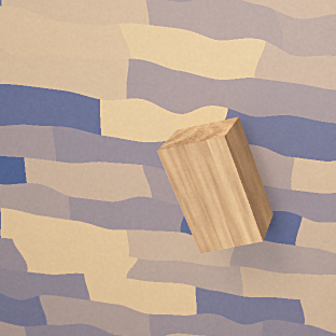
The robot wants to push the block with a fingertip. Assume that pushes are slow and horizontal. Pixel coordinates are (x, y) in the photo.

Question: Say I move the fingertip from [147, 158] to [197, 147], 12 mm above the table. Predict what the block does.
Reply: It slides, and turns clockwise by about 30° (seen from above).
